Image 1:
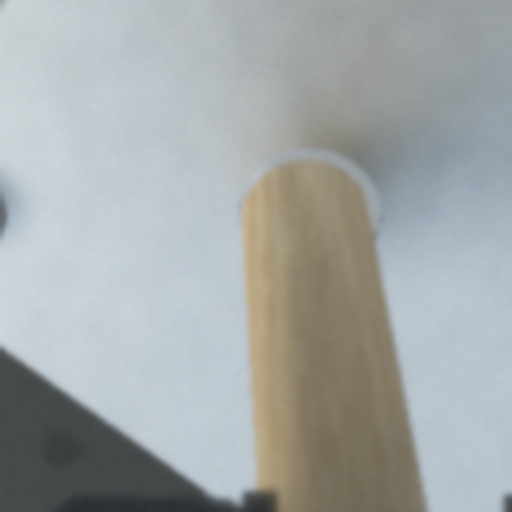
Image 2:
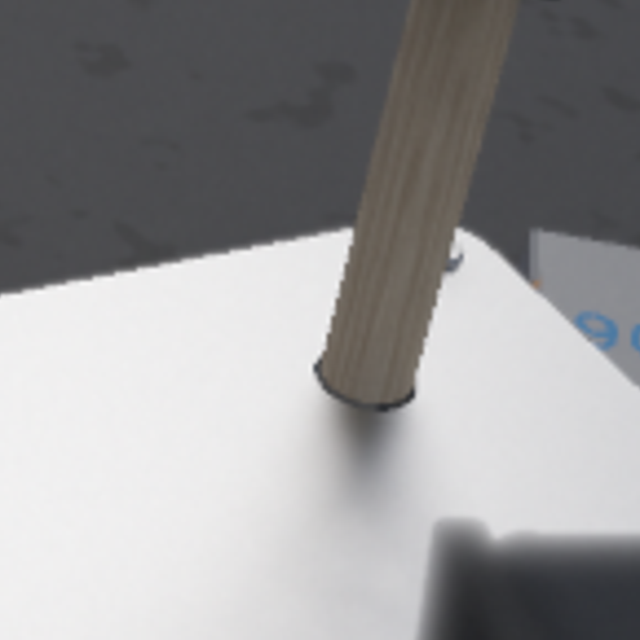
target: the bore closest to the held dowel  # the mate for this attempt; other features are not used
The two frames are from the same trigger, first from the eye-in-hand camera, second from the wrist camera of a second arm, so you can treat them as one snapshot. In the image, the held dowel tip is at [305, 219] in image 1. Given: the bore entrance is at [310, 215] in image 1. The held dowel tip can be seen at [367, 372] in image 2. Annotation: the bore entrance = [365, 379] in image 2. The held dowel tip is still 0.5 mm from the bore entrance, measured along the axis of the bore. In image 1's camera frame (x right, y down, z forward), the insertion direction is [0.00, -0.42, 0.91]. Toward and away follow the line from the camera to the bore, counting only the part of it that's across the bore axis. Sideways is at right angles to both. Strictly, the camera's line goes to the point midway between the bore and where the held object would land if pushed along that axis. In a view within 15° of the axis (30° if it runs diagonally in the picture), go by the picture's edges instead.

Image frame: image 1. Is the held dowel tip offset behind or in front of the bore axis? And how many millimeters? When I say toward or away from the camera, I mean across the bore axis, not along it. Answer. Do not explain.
behind, 0.1 mm
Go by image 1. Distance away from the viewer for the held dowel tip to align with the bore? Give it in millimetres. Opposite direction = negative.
-0.1
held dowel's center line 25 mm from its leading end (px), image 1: [335, 450]
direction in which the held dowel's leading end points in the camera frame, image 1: [-0.09, -0.41, 0.91]
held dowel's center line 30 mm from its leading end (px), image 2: [455, 35]
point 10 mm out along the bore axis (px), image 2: [397, 266]
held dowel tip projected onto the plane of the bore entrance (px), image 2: [366, 377]
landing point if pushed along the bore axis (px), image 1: [305, 215]
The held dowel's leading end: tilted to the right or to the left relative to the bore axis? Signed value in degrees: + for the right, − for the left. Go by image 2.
1
